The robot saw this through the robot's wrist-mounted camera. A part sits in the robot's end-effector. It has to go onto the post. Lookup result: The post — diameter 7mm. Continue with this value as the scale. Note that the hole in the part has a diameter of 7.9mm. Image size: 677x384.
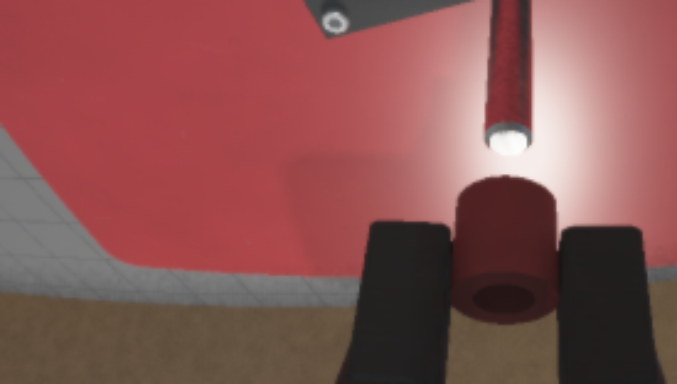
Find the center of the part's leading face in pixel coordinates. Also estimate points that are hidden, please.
(506, 205)
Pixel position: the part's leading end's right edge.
(556, 205)
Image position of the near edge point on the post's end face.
(508, 130)
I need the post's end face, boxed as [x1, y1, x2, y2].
[489, 130, 527, 155]
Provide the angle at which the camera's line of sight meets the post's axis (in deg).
49
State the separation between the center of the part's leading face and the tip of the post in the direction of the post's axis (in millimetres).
7
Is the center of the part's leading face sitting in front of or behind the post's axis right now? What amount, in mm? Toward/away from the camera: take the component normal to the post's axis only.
5 mm behind
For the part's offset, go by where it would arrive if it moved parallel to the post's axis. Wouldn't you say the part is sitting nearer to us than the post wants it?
No
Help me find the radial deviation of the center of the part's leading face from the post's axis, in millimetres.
5
